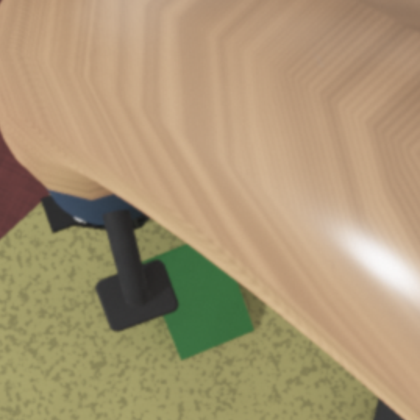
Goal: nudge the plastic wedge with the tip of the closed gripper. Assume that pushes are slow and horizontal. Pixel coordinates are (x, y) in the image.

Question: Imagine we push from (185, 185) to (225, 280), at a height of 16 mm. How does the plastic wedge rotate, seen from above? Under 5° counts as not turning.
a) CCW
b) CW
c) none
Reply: b
